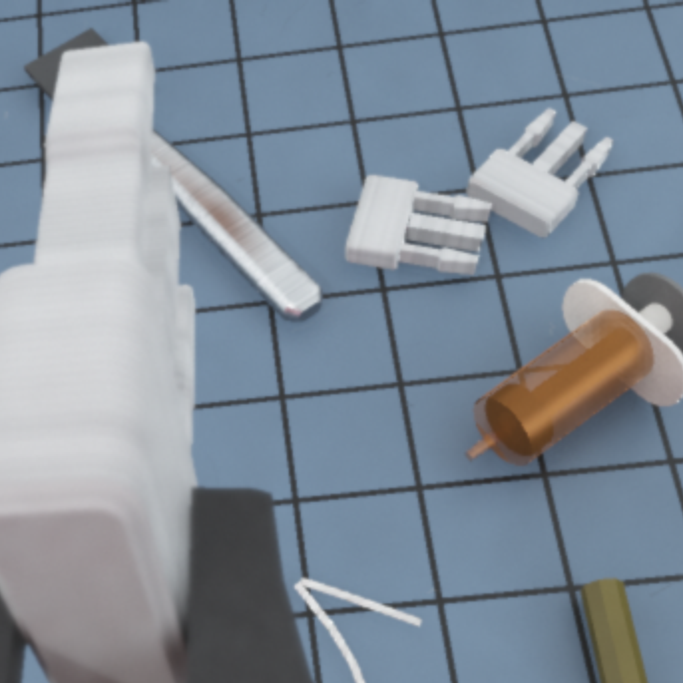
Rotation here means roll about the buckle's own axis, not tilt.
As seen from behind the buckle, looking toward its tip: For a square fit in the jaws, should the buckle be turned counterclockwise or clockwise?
Clockwise
